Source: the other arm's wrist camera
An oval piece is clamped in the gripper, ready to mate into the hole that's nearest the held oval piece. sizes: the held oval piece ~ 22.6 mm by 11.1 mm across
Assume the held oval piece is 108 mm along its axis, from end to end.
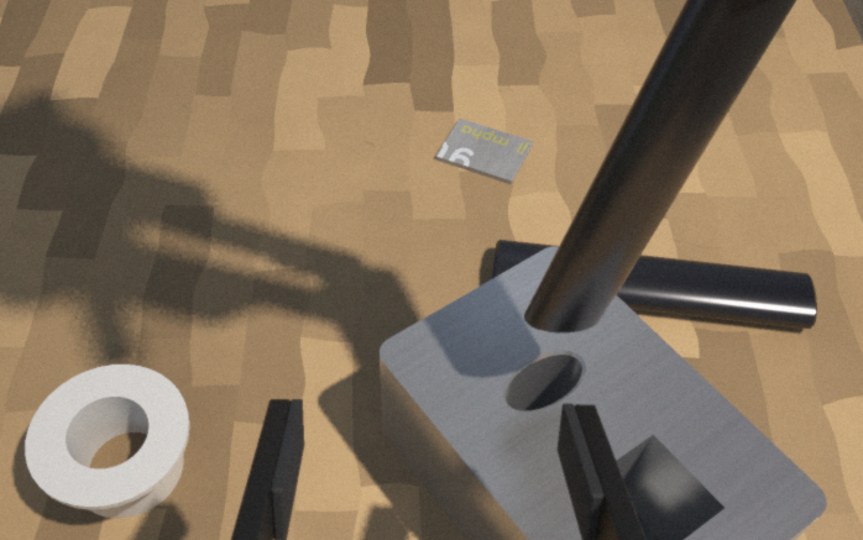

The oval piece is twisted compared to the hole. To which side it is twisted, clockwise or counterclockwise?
Clockwise
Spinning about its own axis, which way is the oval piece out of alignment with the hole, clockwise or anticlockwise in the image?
It's out clockwise.
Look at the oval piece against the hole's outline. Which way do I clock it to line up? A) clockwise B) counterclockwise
B
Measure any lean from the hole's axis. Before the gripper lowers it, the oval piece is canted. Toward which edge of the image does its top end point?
Right
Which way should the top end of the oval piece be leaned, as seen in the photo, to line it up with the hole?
Left
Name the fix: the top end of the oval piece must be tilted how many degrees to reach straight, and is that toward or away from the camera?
14 degrees toward the camera
